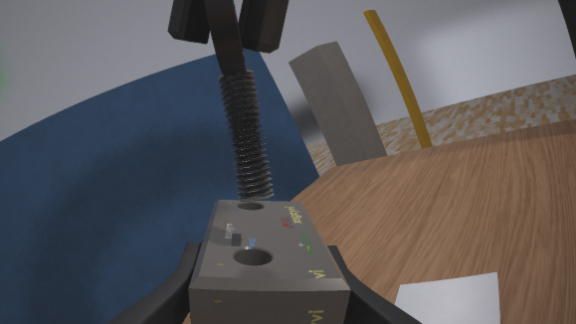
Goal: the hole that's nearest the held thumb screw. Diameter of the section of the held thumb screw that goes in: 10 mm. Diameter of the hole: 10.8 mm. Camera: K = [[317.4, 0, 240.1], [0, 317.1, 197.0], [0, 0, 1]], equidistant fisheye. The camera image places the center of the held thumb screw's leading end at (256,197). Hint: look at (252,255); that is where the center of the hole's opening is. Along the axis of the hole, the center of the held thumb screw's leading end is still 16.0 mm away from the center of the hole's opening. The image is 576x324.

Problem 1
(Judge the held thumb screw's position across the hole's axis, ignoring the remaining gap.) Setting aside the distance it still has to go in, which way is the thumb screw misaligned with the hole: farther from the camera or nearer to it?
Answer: Farther
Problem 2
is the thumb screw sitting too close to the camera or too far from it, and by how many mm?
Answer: too far from the camera, 3.0 mm
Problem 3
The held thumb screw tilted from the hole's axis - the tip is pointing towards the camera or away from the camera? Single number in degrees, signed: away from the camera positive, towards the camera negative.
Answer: -6
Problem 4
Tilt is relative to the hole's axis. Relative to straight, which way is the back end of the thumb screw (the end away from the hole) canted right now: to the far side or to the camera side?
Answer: Far side
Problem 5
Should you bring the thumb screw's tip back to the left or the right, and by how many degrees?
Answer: The left, 11°
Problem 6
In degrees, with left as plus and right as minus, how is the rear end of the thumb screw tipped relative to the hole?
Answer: +11°
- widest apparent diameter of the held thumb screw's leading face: 35 px
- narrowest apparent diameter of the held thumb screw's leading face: 6 px
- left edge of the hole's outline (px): (233,254)
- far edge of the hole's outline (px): (253,247)
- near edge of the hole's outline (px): (252,264)
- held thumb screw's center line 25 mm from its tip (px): (241,106)
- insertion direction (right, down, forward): [-0.02, 0.96, 0.28]
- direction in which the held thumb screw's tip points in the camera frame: [0.16, 0.97, 0.16]
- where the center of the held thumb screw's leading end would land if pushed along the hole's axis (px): (254,251)
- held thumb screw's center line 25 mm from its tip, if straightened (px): (259,104)
